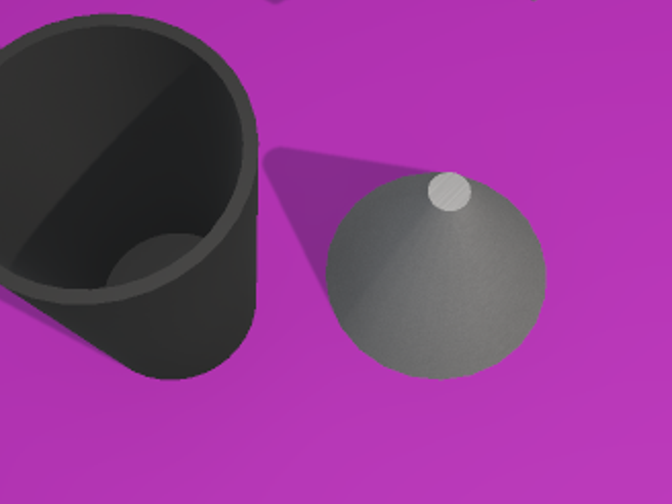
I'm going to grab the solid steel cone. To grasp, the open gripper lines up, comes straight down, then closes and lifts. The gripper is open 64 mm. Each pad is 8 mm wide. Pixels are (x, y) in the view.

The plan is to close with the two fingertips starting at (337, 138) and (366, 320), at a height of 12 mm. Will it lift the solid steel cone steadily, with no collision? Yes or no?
No
